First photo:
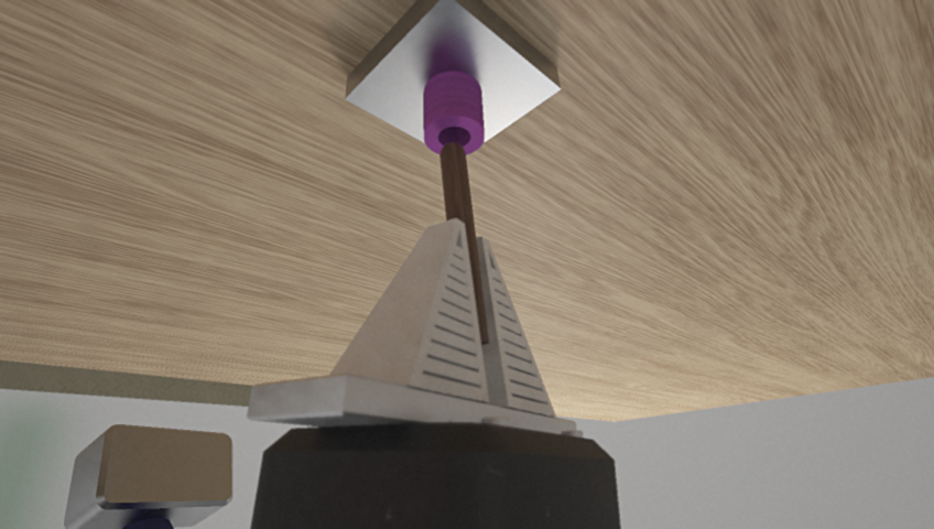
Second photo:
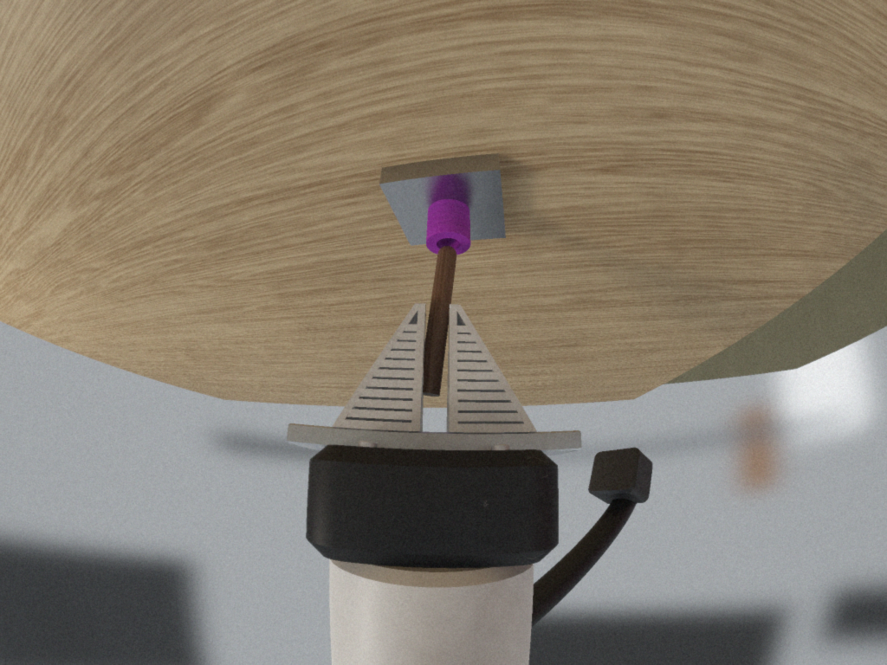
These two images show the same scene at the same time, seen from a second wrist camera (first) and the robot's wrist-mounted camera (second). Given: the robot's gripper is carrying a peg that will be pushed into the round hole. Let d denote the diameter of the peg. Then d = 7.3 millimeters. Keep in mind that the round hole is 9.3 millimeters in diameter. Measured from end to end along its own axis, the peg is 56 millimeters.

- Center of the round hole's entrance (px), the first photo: (454, 137)
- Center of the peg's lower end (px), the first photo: (451, 144)
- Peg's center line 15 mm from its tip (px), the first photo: (456, 192)
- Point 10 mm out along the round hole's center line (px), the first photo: (455, 167)
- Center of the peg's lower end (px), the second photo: (448, 247)
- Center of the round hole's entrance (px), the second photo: (448, 244)
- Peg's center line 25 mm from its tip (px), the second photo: (440, 306)
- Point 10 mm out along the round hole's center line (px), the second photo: (447, 266)
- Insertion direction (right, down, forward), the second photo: [0.02, -0.95, 0.32]
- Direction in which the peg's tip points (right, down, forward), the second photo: [0.12, -0.94, 0.31]
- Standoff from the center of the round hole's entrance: 1.9 mm
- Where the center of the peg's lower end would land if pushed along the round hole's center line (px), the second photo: (448, 243)
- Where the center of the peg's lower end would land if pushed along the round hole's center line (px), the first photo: (451, 139)
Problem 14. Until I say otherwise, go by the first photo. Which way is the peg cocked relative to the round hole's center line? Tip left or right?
Left
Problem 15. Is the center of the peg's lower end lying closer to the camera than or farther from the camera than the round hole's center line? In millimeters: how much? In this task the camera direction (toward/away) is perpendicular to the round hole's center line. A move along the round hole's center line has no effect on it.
0.6 mm farther
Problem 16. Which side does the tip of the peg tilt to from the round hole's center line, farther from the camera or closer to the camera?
Closer
